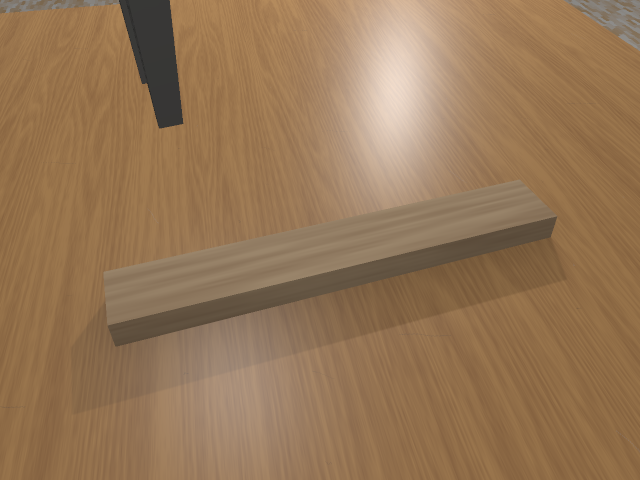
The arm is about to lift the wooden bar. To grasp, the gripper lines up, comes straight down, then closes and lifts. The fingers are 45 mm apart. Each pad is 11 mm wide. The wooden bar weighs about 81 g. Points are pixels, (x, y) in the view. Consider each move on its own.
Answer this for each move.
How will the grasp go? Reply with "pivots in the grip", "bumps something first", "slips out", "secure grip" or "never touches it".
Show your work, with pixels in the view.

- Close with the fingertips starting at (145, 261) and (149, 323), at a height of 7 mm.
Way in: a finger hits the wooden bar at (134, 314).
Answer: bumps something first

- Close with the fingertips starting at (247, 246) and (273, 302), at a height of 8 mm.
Way in: clear.
The fingers overlap it by 7 mm from their tips.
Width at the pads: 37 mm
Once gripped, the pads press on it head-on.
Weight: about 81 g
Center of mass: (340, 253), 45 mm horizontally from the middle of where it's gripped
The pads can hold that.
Answer: secure grip
